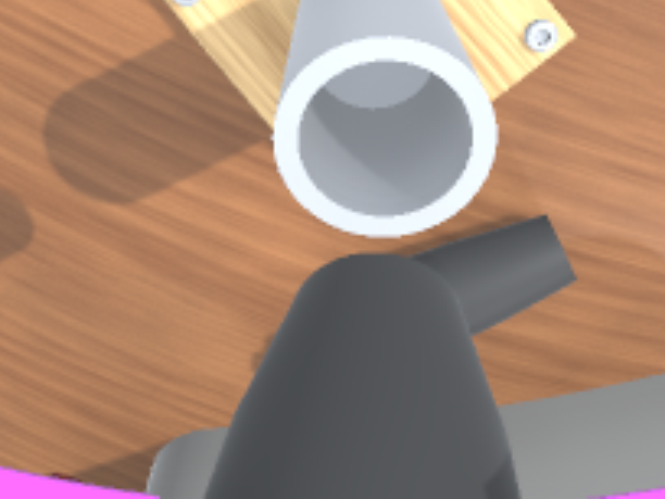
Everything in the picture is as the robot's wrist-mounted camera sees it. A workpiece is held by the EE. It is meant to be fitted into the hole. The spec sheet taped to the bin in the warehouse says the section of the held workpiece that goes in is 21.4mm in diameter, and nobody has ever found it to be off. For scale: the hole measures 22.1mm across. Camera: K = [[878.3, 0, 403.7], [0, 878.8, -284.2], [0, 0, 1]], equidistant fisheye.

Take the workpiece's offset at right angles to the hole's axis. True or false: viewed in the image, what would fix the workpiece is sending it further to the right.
True
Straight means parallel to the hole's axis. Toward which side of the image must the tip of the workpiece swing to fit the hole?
Left
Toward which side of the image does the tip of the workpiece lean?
Right
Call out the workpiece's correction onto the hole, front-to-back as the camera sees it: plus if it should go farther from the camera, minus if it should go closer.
-8 mm
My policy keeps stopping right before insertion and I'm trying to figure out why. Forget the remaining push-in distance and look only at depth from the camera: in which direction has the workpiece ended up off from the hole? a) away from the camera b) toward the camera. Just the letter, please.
a
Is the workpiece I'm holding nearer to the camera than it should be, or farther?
It's farther than it should be.
